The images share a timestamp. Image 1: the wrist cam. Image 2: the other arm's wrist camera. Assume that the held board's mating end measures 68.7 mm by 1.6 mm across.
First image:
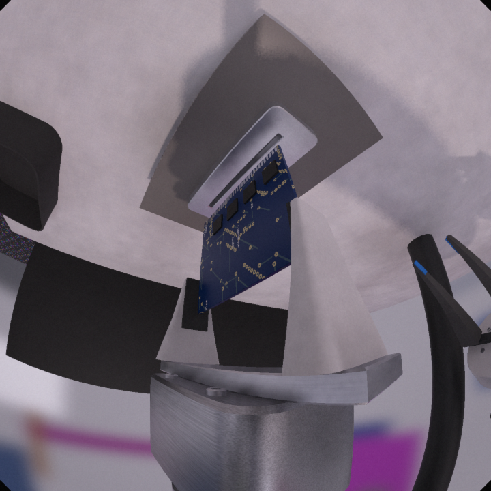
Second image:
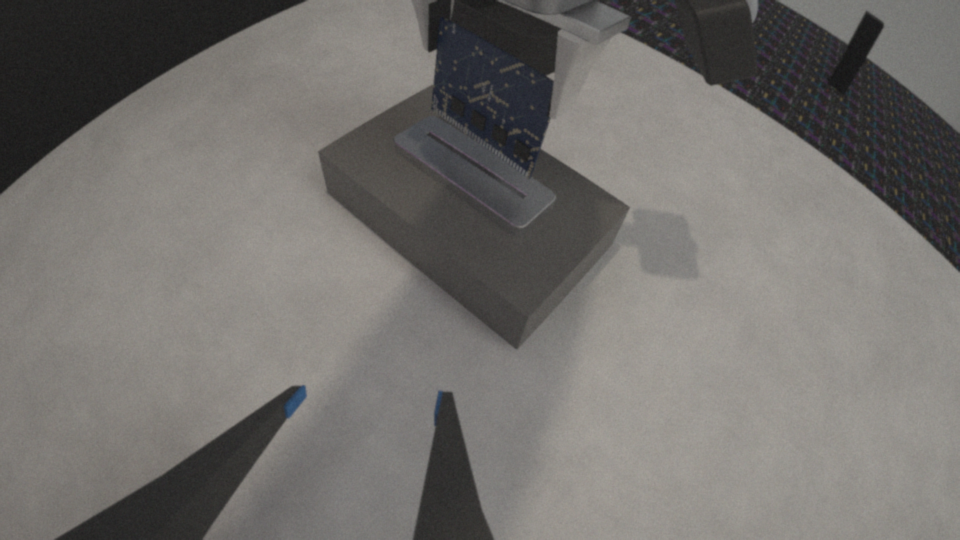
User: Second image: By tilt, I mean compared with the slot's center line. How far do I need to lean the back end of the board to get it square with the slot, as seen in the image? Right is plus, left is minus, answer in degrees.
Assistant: -4°

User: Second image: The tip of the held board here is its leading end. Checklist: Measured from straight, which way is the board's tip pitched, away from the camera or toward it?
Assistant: The tip is pitched 3° away from the camera.

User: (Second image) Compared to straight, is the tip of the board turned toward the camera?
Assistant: No

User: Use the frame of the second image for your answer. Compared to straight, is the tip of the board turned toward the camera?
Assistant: No

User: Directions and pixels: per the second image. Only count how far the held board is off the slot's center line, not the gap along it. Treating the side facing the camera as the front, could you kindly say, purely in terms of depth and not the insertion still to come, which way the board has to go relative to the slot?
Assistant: Toward the front

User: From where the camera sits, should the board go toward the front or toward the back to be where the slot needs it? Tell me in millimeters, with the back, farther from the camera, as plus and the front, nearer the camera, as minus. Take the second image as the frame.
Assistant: -1.6 mm

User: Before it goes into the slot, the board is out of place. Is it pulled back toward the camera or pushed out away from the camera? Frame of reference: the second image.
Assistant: Pushed out

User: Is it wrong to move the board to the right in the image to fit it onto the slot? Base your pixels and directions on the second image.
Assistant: Yes

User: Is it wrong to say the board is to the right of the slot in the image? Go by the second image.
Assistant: No

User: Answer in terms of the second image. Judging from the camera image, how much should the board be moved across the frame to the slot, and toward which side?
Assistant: 1.4 mm toward the left
